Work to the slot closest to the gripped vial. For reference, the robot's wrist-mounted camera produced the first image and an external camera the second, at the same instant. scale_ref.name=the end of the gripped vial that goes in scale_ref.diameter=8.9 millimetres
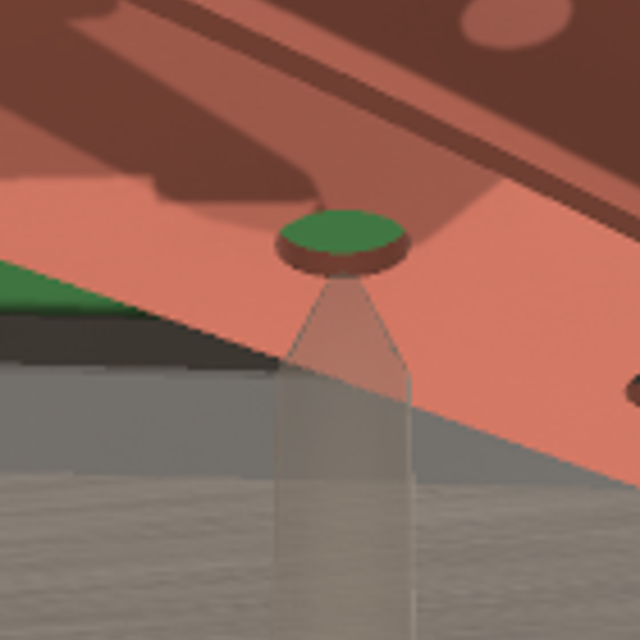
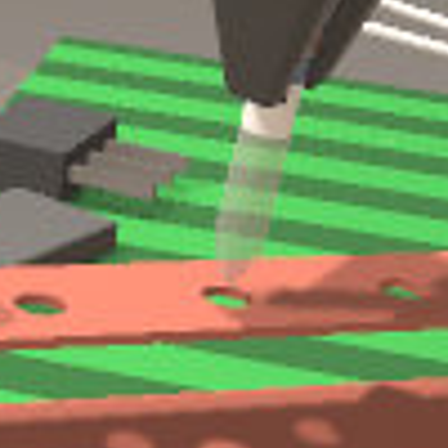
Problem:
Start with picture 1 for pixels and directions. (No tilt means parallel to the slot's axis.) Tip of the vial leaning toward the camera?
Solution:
No

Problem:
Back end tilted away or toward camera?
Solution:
toward
